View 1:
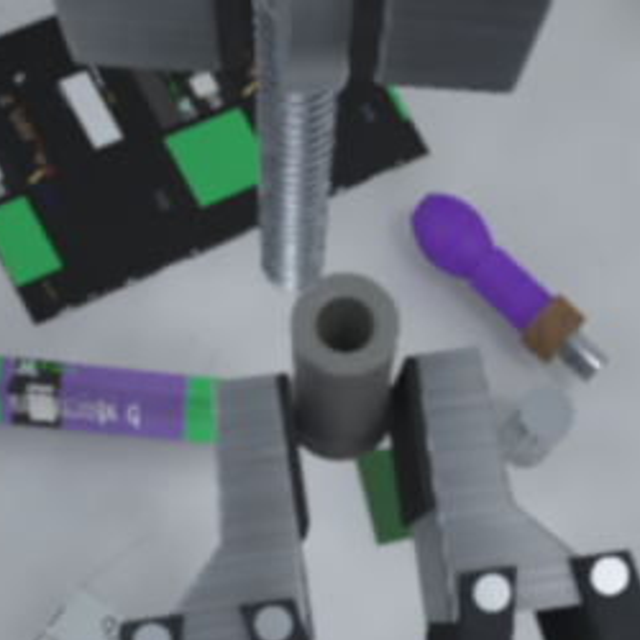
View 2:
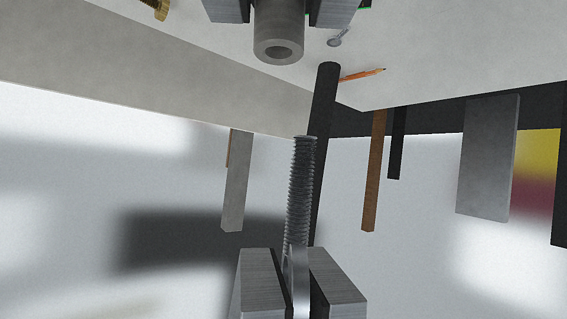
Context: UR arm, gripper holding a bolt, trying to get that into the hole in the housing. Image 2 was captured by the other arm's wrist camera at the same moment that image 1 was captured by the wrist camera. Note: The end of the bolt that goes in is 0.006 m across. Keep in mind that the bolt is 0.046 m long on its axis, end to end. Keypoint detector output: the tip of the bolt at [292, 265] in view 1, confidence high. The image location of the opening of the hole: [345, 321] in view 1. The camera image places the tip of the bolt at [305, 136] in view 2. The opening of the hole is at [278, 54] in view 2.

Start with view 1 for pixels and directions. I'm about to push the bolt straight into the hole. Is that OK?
No. Swing the bolt's tail end 2.4° to the left and 3.2° toward the viewer, pivoting on its tip. Shift the bolt 5.7 mm to the right and 6.6 mm away from the viewer. Then push it straight in.
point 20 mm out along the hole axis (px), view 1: [352, 211]
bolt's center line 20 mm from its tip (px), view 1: [297, 86]
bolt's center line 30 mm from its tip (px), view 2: [294, 261]
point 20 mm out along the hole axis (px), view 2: [276, 132]
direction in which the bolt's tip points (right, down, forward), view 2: [0.08, -1.00, -0.05]
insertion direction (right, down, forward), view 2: [0.03, -1.00, 0.00]
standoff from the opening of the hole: 21.4 mm
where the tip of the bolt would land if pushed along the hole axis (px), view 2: [307, 44]
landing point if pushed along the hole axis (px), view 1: [296, 373]

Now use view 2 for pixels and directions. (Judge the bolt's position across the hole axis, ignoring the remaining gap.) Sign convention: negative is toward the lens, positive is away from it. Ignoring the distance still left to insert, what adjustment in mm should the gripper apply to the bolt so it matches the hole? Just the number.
5.1
